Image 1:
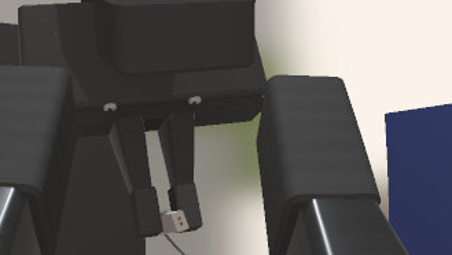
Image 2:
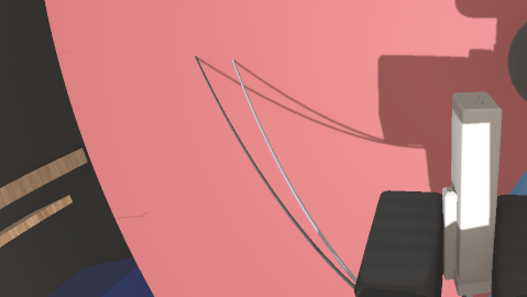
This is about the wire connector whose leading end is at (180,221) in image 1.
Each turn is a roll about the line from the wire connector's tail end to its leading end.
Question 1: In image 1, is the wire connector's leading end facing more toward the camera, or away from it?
toward
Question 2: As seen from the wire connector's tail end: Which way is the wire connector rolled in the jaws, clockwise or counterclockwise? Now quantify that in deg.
clockwise, 13°
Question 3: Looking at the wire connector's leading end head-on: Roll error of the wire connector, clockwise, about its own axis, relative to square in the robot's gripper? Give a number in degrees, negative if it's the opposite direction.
-13
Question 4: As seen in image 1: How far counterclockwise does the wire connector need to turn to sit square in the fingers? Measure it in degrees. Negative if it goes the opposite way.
-13
